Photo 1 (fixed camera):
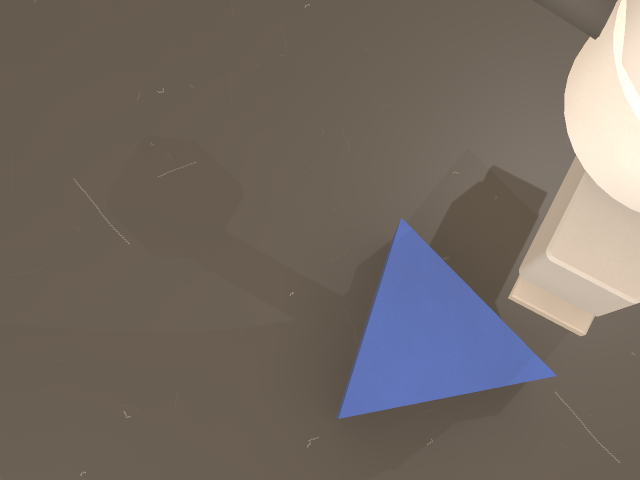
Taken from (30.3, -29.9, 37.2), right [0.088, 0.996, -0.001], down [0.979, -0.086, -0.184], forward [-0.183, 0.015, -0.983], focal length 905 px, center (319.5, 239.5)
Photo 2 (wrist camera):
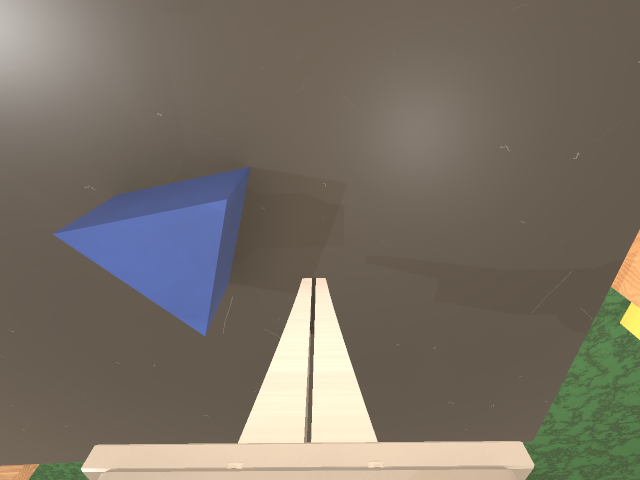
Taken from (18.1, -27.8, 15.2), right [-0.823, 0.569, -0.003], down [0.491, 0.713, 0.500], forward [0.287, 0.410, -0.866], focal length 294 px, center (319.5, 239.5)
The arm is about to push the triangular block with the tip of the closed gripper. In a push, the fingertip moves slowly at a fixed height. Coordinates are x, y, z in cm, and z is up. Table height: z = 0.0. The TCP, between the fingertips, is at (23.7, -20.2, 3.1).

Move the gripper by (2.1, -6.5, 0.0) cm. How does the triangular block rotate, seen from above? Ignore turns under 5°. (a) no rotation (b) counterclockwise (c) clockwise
b

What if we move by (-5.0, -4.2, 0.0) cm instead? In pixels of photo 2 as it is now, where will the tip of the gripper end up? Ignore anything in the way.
(355, 158)

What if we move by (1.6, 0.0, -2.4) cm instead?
(293, 267)

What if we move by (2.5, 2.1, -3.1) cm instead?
(302, 289)

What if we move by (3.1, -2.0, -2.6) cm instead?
(253, 254)

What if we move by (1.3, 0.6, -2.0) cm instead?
(302, 276)

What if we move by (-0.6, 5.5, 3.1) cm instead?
(386, 387)

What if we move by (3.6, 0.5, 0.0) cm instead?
(266, 316)

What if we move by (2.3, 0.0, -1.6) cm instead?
(283, 281)
